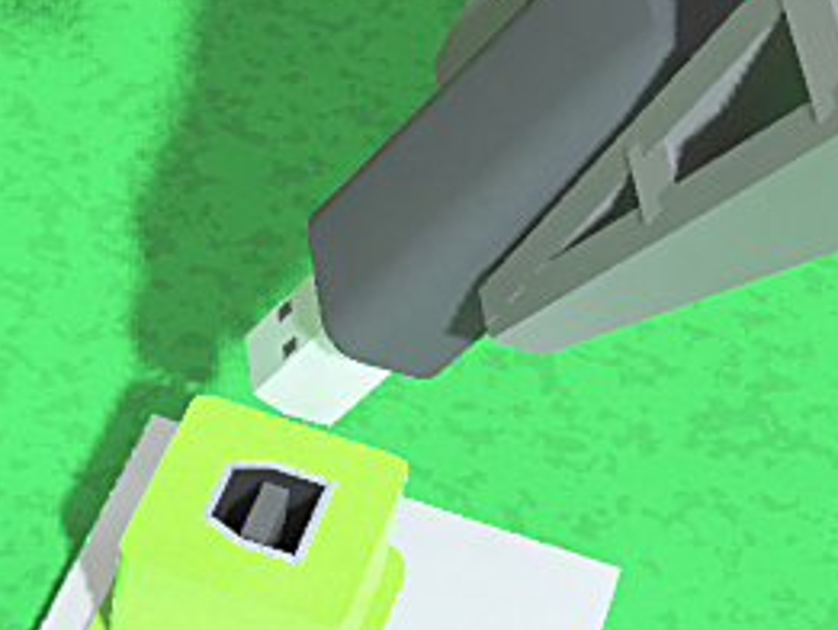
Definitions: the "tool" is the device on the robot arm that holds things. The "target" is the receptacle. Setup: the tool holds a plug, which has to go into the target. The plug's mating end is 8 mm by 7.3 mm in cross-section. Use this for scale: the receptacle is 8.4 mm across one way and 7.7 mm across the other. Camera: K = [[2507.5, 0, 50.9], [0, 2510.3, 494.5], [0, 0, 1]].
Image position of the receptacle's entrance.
(266, 506)
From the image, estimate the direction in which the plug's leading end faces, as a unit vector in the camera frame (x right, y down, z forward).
[-0.49, 0.48, 0.72]
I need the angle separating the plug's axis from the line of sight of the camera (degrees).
49°
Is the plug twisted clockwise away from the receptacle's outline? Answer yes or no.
No
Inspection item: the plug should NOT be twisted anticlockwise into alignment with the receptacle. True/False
True
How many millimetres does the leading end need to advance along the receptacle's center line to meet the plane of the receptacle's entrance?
9.6 mm
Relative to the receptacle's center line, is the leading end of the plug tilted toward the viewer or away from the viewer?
Away
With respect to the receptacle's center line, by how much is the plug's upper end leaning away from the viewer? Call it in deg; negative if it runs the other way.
-2
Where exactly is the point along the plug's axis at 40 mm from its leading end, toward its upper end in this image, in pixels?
(607, 81)
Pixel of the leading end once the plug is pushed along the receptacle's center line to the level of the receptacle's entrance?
(270, 455)
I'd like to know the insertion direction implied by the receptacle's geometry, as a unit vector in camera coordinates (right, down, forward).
[-0.06, 0.66, 0.75]
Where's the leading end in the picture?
(284, 376)
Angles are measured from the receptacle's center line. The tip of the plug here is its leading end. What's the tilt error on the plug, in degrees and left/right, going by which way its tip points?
27° left
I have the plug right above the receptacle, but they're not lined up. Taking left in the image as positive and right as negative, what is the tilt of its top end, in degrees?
-27°
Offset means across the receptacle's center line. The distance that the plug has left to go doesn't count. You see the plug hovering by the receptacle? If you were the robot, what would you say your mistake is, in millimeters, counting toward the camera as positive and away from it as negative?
-5.7 mm
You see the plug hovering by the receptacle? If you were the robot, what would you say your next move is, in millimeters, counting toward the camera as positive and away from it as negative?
+5.7 mm
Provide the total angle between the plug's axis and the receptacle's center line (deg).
27°
